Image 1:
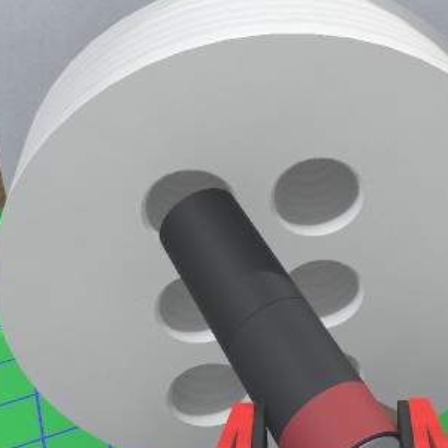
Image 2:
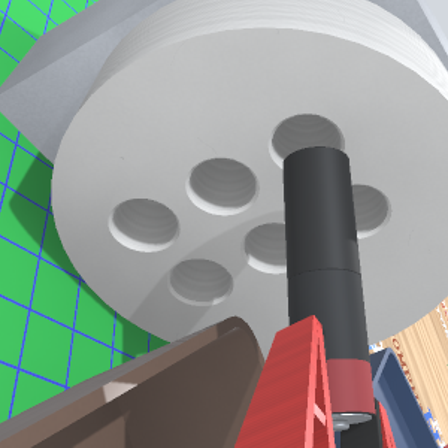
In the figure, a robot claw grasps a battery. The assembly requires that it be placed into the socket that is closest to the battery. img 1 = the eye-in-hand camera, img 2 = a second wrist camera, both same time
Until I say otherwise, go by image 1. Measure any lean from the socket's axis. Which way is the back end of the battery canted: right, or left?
It's canted right.

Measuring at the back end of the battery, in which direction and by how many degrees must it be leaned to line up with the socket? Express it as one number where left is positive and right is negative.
+23.9°

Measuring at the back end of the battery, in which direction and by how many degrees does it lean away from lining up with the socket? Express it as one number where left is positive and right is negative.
-23.9°

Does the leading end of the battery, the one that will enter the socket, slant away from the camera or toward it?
toward

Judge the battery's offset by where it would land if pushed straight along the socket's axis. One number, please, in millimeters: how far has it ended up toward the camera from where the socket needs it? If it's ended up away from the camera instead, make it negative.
+1.5 mm

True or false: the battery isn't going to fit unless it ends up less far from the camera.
False

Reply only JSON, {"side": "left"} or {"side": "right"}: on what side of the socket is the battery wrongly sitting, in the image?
{"side": "right"}

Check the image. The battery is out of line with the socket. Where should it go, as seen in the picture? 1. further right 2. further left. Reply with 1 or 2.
2
